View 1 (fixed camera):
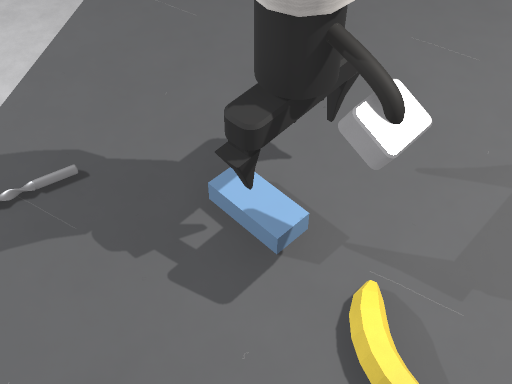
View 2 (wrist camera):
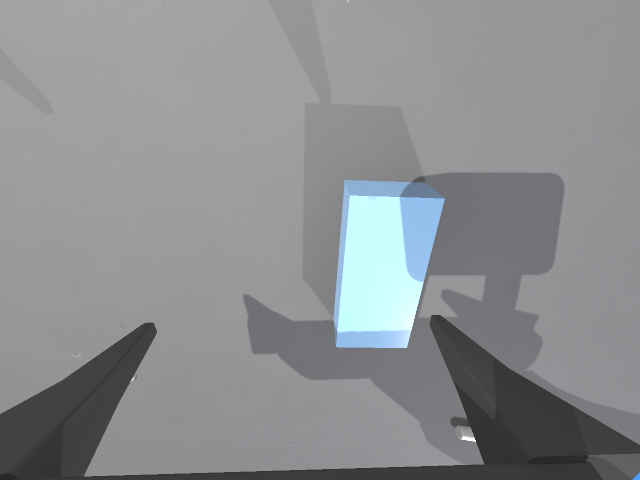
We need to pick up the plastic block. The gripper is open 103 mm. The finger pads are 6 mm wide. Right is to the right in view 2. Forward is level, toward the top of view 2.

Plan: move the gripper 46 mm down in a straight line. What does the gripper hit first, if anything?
The plastic block
